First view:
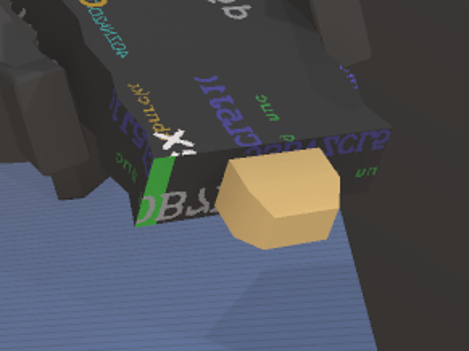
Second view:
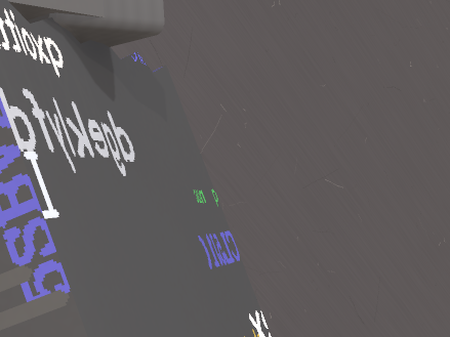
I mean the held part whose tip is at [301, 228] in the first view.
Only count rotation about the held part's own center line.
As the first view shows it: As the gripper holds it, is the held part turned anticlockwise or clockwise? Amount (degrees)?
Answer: 18° clockwise

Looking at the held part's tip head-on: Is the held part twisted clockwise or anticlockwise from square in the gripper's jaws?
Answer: Clockwise

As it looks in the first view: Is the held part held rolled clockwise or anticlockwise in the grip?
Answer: Clockwise

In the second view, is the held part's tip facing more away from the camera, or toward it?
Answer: Away
